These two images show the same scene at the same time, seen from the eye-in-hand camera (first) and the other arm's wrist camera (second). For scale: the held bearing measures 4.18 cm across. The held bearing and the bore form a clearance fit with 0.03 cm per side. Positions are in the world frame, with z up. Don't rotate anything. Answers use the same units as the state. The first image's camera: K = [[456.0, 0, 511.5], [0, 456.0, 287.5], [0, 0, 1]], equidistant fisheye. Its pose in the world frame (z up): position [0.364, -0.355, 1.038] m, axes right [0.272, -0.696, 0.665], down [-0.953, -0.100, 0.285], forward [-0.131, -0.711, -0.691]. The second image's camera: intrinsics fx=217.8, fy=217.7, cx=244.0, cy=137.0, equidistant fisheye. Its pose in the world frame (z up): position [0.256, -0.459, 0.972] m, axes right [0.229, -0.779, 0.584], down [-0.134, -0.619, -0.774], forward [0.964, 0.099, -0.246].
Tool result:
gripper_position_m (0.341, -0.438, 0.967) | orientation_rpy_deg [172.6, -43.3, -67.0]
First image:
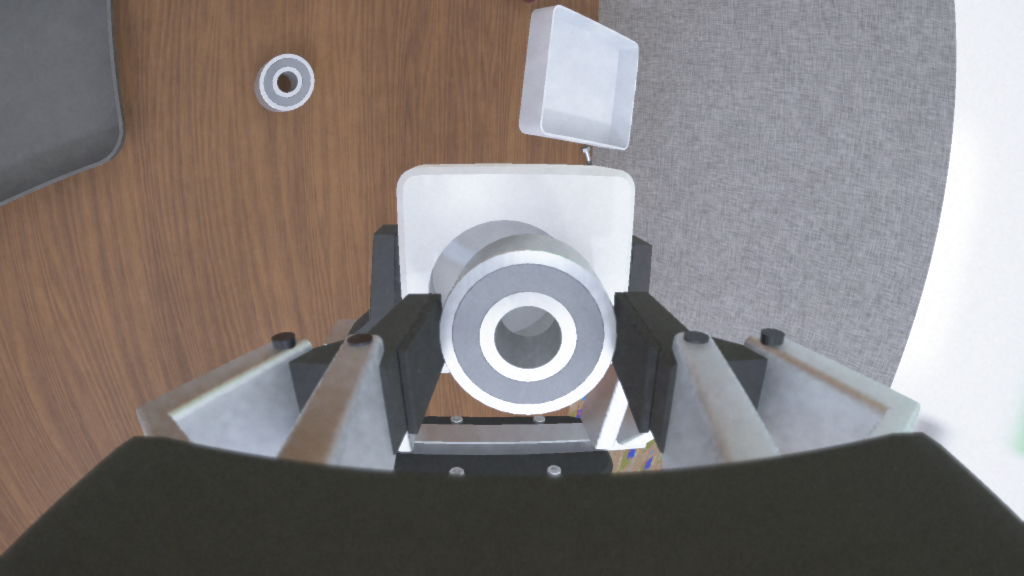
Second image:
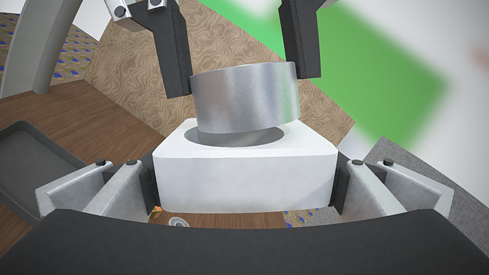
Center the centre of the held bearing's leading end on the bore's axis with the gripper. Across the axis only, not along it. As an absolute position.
(0.342, -0.433, 0.963)
